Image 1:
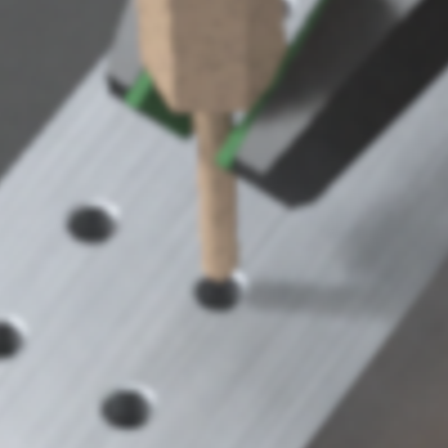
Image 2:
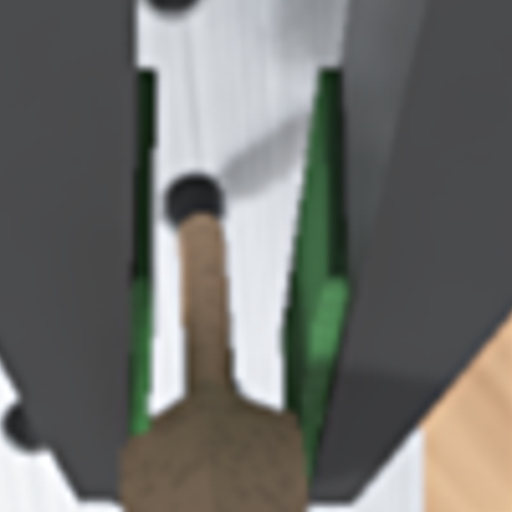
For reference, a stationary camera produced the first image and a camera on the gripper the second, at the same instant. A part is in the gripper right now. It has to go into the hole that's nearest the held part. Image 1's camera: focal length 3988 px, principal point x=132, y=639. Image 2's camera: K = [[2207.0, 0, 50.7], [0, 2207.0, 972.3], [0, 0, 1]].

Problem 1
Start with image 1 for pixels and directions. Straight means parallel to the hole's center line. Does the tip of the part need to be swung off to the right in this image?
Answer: No.
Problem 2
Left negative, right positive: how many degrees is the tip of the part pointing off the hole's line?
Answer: 3°
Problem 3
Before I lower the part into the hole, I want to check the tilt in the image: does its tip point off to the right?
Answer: Yes
